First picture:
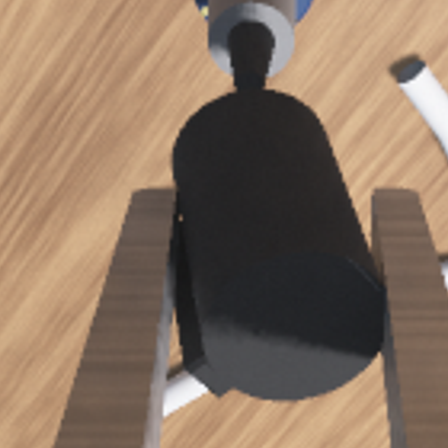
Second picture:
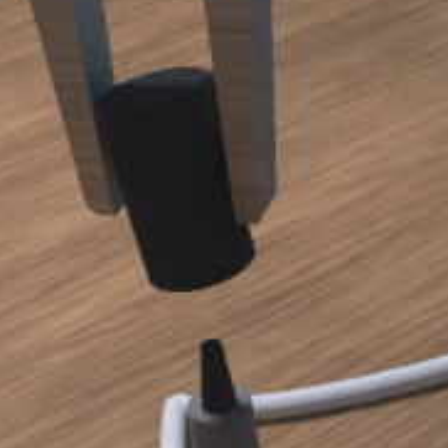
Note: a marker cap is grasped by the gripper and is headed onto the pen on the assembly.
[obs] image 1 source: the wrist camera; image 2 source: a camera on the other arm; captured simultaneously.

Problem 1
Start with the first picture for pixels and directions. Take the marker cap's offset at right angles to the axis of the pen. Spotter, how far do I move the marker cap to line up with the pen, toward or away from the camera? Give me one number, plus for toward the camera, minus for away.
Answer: +1.6 mm
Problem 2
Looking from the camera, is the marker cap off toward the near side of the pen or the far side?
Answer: Far side
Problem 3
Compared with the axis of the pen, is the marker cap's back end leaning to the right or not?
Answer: yes
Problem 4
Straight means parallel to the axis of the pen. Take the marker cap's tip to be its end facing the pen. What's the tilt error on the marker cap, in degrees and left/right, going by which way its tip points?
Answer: 9° left
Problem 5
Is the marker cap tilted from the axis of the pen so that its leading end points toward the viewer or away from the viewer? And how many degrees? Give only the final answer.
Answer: toward, 1 degree
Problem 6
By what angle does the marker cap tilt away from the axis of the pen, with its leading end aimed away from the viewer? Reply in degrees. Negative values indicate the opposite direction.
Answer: -1
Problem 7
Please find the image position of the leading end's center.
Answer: [250, 156]
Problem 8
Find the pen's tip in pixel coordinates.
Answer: [249, 85]
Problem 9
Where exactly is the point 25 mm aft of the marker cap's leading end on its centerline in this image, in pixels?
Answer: [291, 306]
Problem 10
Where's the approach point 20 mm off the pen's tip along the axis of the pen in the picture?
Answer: [246, 178]
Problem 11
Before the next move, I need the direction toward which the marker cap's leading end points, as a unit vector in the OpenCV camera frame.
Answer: [-0.16, -0.53, 0.83]
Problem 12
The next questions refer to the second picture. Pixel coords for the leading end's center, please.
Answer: [202, 265]
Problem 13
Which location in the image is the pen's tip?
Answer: [211, 345]
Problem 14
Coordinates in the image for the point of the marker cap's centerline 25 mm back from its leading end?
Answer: [156, 110]
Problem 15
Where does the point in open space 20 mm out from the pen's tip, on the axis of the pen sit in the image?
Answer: [194, 230]
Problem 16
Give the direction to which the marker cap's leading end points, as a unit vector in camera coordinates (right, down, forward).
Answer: [0.27, 0.88, 0.39]
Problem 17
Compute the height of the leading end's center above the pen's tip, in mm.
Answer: 13.1 mm
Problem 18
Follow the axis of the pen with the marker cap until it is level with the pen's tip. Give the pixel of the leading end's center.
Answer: [212, 339]
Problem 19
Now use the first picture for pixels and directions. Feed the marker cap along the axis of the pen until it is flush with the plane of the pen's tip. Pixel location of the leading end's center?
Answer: [252, 97]
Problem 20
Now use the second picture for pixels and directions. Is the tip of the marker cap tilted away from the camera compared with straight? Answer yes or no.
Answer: no
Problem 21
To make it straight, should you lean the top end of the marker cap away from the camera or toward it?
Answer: toward
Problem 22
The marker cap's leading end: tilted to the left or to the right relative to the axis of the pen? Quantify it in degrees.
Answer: right, 8 degrees
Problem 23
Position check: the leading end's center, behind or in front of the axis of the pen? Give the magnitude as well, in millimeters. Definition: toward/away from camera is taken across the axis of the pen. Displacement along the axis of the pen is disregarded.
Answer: behind, 1.5 mm
